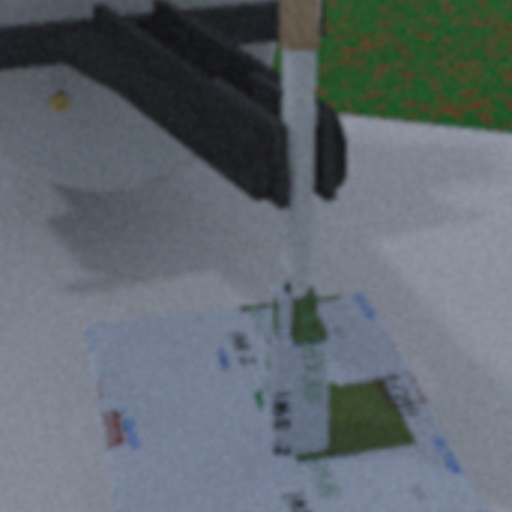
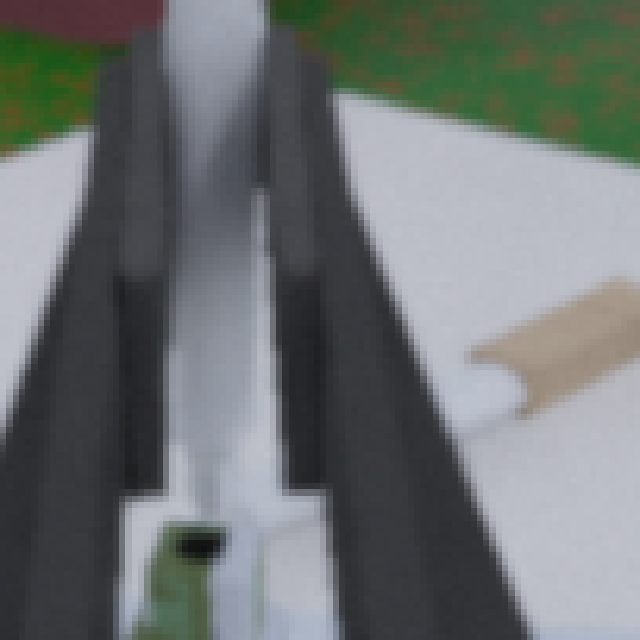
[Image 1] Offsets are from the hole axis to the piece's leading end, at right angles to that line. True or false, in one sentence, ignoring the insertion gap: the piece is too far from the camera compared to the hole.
False, it is not too far from the camera.

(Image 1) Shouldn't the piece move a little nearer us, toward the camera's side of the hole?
No

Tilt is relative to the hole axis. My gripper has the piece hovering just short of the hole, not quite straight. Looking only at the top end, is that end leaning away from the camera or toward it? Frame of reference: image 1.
Toward the camera.

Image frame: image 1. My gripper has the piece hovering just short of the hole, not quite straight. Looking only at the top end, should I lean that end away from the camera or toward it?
Away from the camera.
